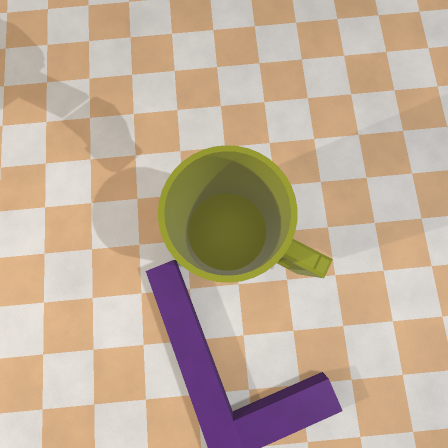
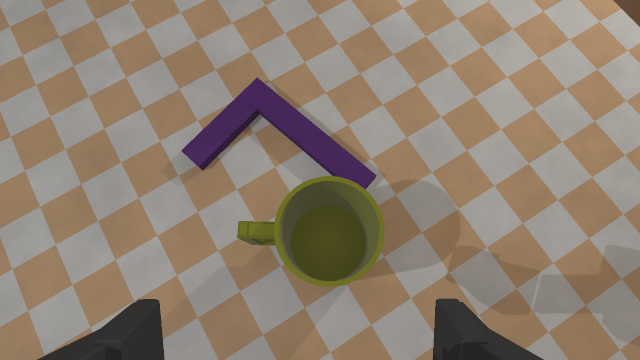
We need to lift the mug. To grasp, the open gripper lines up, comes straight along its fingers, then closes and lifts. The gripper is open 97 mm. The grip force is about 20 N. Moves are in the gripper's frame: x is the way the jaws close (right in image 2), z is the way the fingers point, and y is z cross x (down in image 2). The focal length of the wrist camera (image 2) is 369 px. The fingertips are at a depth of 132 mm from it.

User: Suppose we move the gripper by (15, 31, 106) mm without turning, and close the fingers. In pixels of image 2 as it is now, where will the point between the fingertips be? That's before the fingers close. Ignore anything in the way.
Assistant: (332, 282)

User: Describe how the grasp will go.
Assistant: It slips out as the fingers close.

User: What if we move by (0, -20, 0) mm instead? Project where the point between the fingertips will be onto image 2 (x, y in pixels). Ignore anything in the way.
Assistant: (296, 278)
